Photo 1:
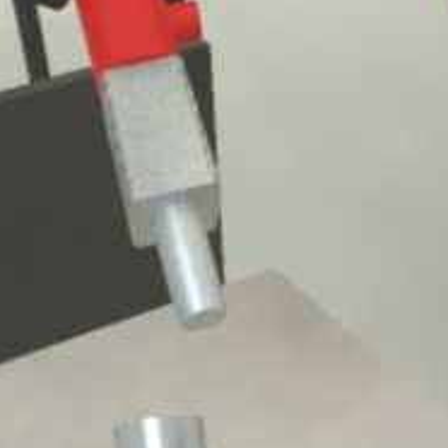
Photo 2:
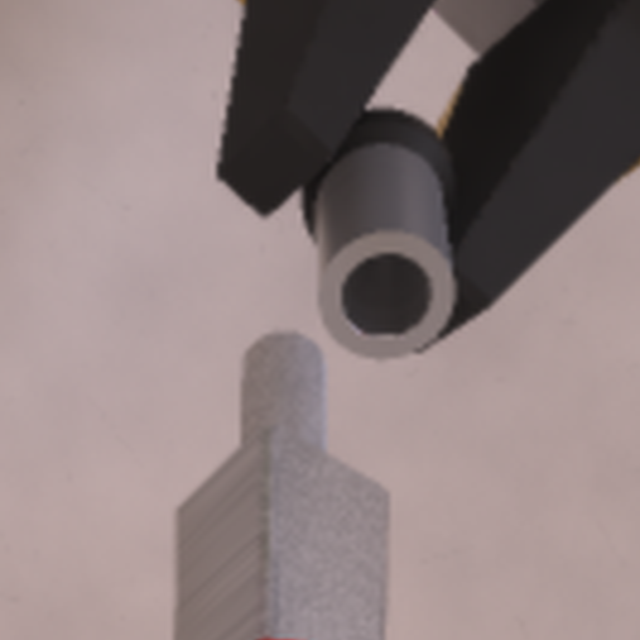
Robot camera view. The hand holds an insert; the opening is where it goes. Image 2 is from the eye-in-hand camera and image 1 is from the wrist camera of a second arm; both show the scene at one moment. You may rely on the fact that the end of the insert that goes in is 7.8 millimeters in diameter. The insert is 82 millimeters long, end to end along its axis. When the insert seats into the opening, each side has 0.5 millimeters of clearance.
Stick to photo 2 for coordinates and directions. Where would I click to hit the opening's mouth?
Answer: (386, 297)
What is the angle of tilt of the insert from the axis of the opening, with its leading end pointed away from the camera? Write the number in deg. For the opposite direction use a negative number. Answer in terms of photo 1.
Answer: -9
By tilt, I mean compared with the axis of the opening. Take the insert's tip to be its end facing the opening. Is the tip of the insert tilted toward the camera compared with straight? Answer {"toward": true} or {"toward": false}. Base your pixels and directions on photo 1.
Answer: {"toward": true}
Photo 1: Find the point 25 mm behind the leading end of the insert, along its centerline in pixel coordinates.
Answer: (164, 175)
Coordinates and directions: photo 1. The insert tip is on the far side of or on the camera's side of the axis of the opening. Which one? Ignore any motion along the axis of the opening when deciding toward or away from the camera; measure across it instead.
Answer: far side
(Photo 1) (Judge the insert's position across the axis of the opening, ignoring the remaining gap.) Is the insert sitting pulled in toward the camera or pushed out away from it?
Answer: Pushed out away from the camera, 5.4 mm.
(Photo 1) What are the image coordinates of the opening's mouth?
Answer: (157, 424)
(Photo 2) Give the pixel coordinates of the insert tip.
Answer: (284, 363)
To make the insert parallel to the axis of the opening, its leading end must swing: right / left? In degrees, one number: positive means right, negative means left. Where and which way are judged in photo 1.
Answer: -7
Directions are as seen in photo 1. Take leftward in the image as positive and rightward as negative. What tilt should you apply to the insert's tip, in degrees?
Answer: 7°
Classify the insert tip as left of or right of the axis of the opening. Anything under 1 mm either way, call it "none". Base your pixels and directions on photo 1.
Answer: right
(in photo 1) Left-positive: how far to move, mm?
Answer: 8.9 mm
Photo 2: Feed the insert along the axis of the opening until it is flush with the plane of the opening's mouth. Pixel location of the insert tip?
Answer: (283, 279)
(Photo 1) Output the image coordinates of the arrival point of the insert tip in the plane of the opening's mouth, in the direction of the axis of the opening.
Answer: (216, 420)
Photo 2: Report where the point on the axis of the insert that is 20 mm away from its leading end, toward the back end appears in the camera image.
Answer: (281, 524)
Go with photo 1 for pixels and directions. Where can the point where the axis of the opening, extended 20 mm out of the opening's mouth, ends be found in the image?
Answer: (140, 290)
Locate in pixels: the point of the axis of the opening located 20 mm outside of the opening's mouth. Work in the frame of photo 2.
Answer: (395, 407)
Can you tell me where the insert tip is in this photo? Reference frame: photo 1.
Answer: (203, 320)
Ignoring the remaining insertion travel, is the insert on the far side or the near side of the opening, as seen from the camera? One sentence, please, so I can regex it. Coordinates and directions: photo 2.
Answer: It is on the near side.
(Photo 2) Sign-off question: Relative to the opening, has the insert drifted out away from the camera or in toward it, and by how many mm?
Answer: In toward the camera, 2.7 mm
